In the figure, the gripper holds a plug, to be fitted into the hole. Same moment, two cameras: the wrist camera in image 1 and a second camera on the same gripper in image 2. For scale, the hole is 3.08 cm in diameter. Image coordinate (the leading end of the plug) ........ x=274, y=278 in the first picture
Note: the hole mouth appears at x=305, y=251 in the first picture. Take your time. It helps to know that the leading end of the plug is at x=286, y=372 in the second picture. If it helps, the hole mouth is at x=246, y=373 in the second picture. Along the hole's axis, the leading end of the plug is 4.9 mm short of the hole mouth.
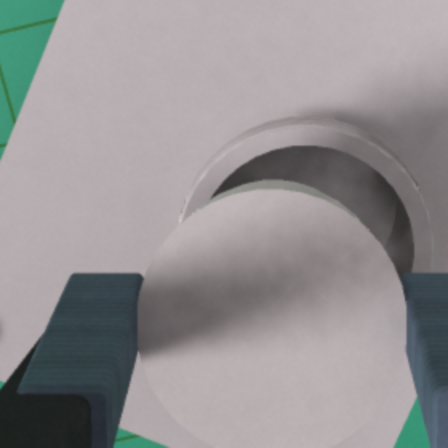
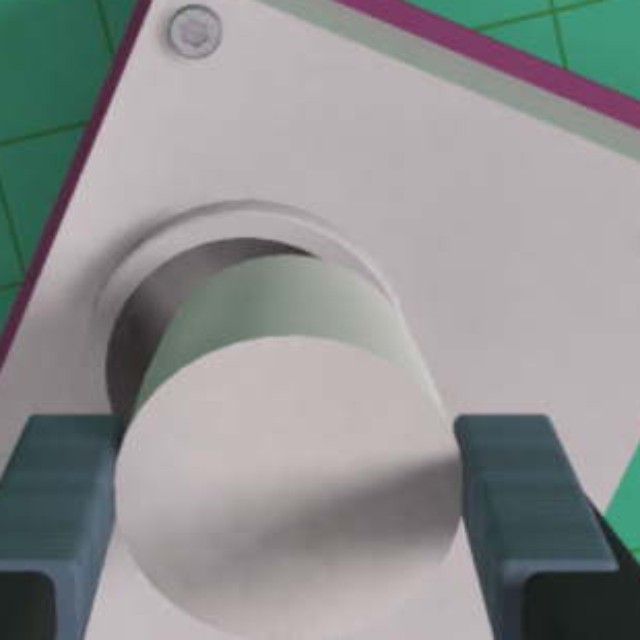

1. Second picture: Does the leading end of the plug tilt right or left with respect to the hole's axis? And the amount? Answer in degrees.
left, 1 deg

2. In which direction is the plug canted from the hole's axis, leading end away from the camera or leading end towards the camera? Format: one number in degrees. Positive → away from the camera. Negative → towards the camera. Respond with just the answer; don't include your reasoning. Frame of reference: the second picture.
-8

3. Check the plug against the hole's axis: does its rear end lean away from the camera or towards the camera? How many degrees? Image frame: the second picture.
away, 8 deg

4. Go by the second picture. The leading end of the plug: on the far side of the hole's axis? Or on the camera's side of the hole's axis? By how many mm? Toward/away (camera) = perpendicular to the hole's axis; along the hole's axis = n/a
camera's side, 2.2 mm

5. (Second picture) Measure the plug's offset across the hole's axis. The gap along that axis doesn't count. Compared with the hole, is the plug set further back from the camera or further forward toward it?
Further forward

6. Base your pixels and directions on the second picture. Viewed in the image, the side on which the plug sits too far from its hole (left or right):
Right

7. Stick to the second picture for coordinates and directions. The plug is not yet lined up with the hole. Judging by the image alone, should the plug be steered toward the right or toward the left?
Toward the left
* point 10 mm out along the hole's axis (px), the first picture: x=307, y=277
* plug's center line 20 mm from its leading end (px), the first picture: x=271, y=317
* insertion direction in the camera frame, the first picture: [0.00, -0.14, 0.99]
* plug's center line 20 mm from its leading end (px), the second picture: x=289, y=476
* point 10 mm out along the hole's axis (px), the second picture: x=243, y=408
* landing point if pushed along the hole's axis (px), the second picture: x=286, y=356
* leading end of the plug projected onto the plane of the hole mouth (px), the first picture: x=274, y=265
